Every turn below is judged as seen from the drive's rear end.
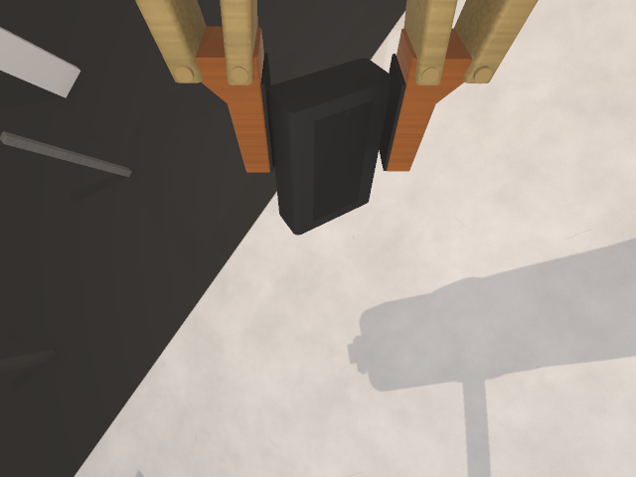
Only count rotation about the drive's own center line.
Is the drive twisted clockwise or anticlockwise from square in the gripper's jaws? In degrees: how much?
30° anticlockwise

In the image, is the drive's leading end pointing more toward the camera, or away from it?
Away
